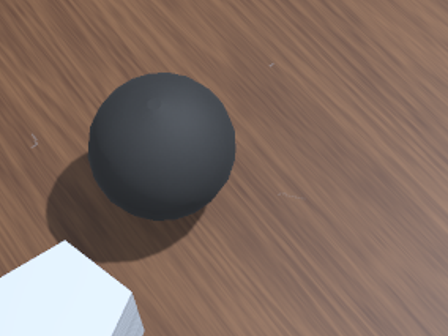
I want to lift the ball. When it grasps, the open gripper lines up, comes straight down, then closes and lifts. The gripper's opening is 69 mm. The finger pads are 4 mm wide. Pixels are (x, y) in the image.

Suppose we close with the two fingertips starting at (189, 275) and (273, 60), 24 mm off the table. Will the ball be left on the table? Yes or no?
Yes
